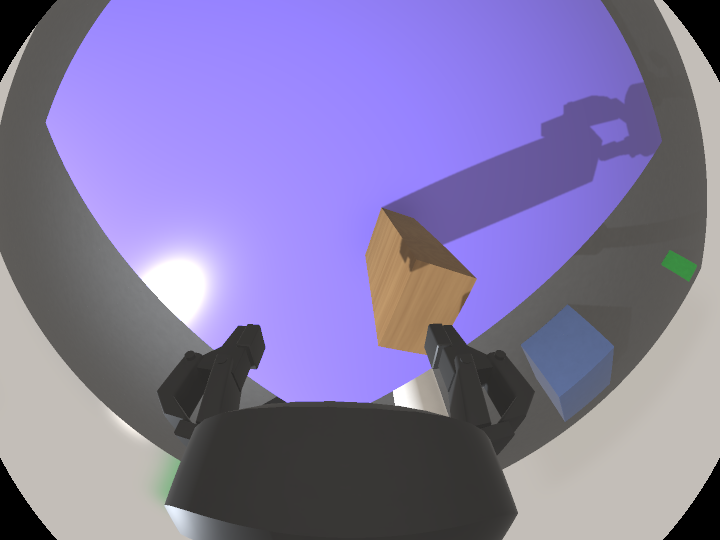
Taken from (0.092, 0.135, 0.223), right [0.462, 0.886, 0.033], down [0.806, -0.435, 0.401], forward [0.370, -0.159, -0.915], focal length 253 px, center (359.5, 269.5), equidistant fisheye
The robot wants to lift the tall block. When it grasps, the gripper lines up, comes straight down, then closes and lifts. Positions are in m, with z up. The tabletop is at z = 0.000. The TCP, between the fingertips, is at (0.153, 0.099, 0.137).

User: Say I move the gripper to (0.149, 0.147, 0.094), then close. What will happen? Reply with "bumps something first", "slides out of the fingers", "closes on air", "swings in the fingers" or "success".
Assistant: success

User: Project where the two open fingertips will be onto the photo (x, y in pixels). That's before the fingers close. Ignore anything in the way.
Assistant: (352, 249) and (476, 250)

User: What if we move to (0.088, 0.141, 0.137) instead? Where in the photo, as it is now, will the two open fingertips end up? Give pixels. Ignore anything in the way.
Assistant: (253, 151) and (464, 153)

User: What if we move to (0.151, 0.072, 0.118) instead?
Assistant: (237, 328) and (368, 331)
